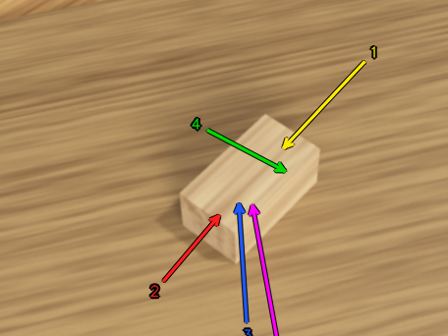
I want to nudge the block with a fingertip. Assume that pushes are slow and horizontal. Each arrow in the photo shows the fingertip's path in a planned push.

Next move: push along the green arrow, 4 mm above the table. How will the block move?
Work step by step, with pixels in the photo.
The push goes from (208, 130) to (284, 170).
In the photo, it goes mostly right.
The center of mass is at (250, 187). Projected to the push's height, it's at (250, 196).
The push's line passes above the center of mass.
Pushing right, above the center of mass, turns it clockwise.
Answer: It slides, and turns clockwise by about 45° (seen from above).
